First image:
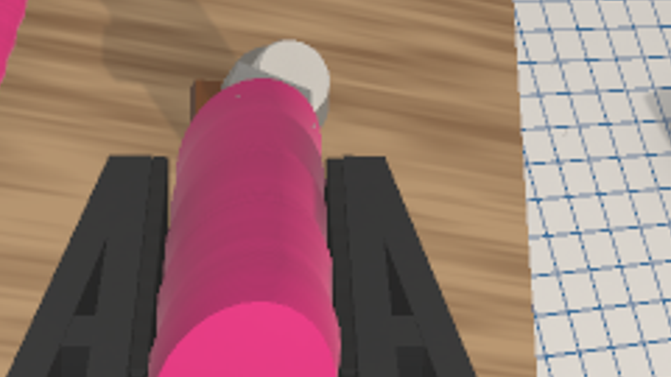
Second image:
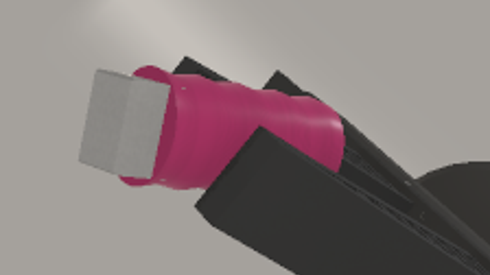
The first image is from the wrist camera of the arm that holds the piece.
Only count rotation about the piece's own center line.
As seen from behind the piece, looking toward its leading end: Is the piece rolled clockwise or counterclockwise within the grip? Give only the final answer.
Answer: clockwise

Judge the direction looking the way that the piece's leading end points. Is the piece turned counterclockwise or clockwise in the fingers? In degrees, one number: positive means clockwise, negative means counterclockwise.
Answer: 22

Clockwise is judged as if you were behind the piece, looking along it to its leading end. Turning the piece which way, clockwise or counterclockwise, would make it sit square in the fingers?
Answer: counterclockwise
